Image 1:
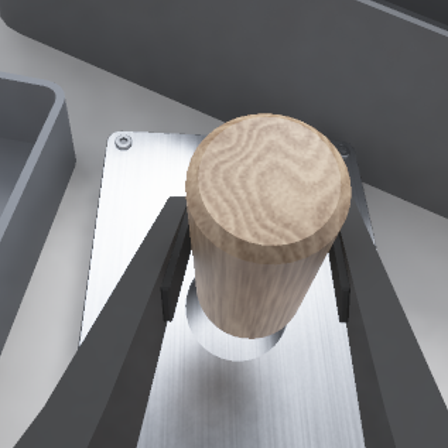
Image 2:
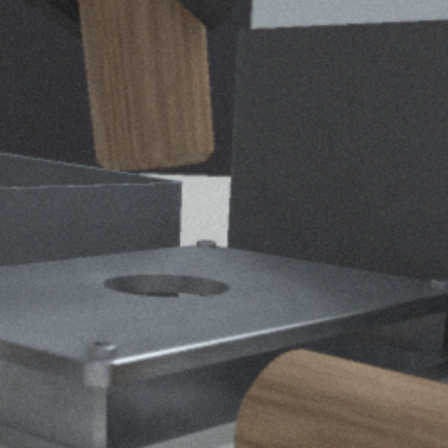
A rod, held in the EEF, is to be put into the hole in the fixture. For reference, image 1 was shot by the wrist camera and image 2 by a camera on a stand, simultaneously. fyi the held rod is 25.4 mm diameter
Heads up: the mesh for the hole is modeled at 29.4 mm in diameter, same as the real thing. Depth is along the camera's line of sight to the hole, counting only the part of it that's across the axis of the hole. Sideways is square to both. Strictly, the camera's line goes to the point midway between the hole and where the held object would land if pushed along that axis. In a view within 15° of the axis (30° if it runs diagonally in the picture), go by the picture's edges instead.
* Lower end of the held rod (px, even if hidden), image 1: [250, 283]
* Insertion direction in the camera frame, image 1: [-0.19, 0.62, 0.76]
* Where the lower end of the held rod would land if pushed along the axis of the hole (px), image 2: [153, 286]
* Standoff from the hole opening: 26 mm
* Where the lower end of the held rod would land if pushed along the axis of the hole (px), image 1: [235, 317]
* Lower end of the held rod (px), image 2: [156, 165]
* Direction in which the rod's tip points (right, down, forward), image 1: [-0.09, 0.57, 0.82]

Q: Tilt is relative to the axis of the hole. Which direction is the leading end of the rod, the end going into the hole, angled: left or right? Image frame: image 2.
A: right

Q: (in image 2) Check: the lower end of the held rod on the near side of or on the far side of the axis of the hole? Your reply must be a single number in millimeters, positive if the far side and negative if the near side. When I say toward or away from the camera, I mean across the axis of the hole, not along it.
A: -2

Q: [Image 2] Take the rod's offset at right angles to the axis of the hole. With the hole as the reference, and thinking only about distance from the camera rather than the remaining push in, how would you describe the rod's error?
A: Closer to the camera than the target
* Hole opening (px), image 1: [238, 304]
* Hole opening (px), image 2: [166, 285]
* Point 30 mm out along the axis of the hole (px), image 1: [256, 262]
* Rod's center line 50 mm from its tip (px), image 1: [267, 190]
